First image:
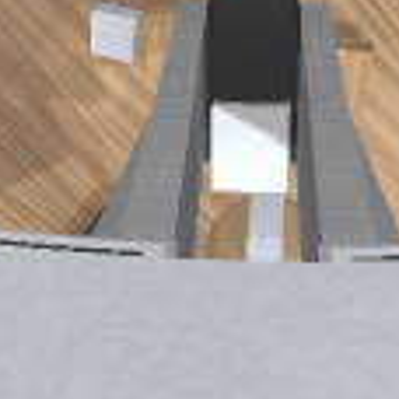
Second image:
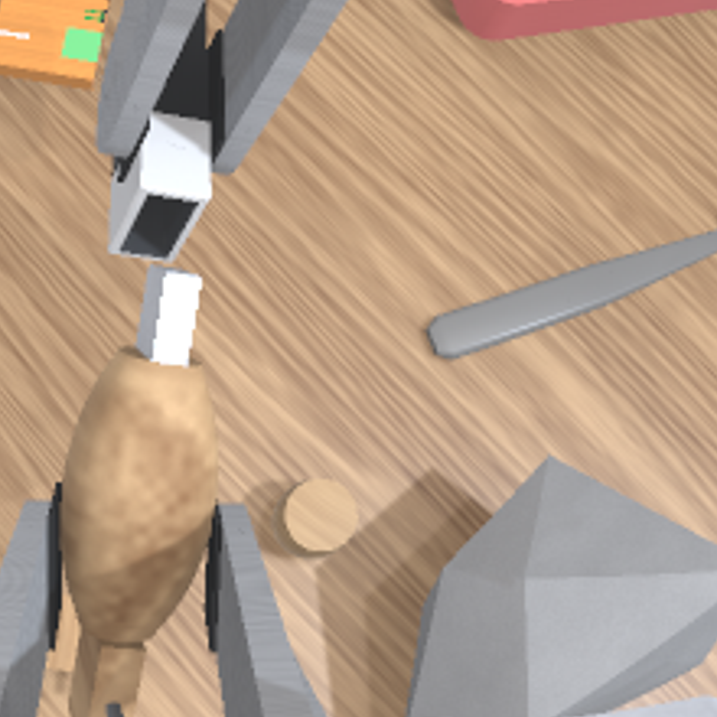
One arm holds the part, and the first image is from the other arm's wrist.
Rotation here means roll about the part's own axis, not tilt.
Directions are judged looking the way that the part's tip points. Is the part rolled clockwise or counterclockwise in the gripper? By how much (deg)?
clockwise, 9.9°

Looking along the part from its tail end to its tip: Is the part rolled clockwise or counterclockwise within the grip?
clockwise

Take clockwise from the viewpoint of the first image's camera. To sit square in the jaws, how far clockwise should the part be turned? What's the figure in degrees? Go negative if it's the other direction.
+9.9
